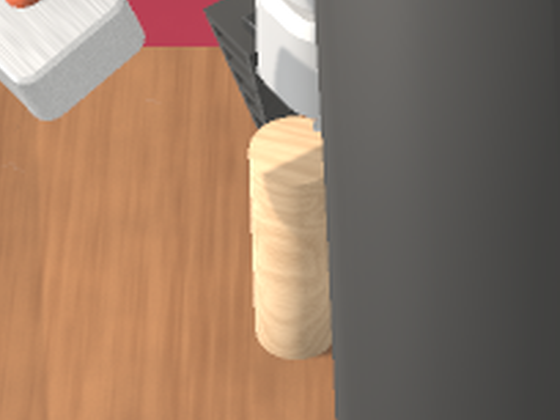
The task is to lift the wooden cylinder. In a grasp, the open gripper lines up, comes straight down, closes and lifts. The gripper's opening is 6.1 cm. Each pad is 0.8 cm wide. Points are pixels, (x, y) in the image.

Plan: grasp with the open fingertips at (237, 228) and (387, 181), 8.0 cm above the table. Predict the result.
It's held firmly, and lifts cleanly.
